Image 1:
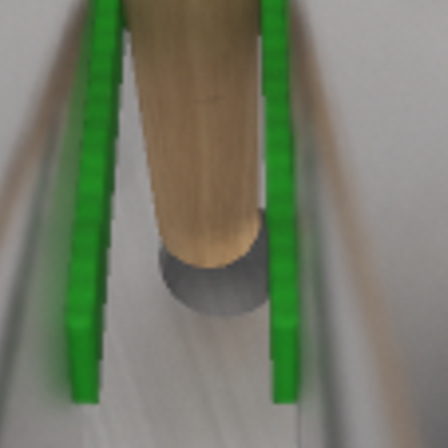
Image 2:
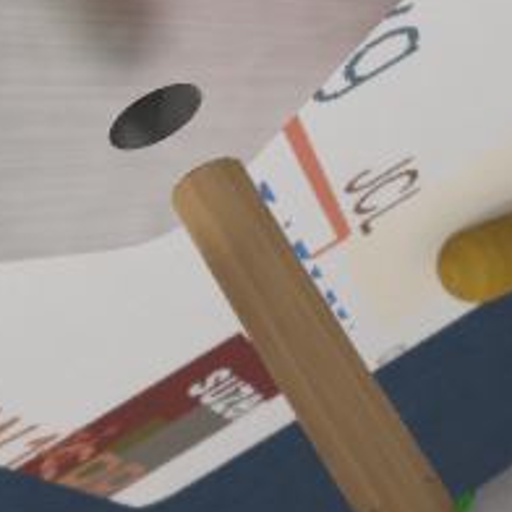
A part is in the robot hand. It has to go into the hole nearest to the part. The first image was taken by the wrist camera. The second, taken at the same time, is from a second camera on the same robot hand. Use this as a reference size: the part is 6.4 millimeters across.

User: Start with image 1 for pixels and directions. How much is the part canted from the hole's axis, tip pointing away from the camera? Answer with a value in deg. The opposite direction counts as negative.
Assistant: 0

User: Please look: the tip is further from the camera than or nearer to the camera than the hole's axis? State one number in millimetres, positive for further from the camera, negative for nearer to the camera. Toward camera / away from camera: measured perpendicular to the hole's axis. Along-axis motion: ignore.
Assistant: 0.4

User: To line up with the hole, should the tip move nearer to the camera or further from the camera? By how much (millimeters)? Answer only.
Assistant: nearer, 0.4 mm
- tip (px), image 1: [208, 220]
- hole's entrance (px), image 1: [223, 256]
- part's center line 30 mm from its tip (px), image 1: [194, 34]
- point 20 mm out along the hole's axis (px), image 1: [218, 155]
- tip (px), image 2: [204, 180]
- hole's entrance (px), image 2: [156, 117]
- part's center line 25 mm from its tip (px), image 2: [371, 455]
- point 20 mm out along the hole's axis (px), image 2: [277, 326]
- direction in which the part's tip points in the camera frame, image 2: [-0.54, -0.78, 0.32]
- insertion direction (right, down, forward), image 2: [-0.54, -0.78, 0.32]
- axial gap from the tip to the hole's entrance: 6.9 mm
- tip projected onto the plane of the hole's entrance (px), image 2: [165, 111]
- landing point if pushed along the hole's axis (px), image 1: [210, 252]

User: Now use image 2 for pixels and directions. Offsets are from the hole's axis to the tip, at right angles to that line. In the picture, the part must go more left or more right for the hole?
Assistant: More left

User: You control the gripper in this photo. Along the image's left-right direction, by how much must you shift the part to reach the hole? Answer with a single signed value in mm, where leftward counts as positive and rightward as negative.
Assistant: +0.9 mm
